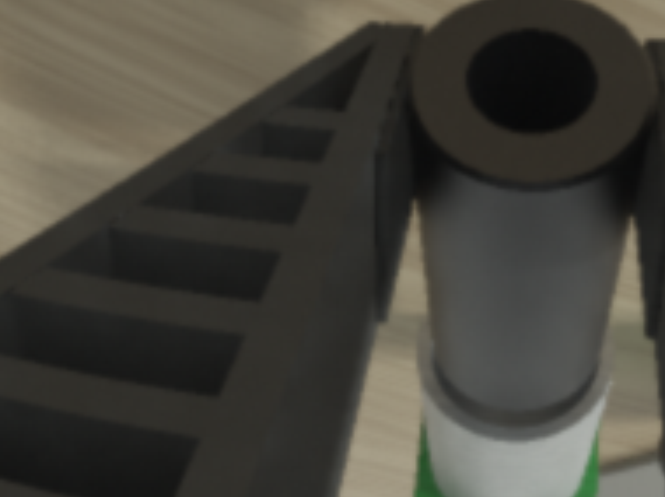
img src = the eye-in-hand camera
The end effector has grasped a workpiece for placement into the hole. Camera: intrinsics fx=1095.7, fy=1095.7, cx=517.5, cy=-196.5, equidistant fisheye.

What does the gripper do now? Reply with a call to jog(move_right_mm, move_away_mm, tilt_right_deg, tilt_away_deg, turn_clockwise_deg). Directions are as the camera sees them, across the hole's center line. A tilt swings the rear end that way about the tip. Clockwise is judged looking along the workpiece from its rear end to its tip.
jog(-0.1, -0.1, 0, 0, 0)
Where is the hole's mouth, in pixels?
(515, 350)
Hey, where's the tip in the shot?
(517, 332)
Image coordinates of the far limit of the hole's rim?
(520, 277)
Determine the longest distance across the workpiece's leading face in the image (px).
172
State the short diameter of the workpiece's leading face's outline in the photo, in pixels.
151
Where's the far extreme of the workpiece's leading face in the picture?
(522, 258)
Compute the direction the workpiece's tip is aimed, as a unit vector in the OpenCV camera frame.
[-0.02, 0.77, 0.64]
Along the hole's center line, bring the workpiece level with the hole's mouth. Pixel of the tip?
(516, 349)
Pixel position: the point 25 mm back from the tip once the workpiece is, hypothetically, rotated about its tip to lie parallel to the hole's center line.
(524, 232)
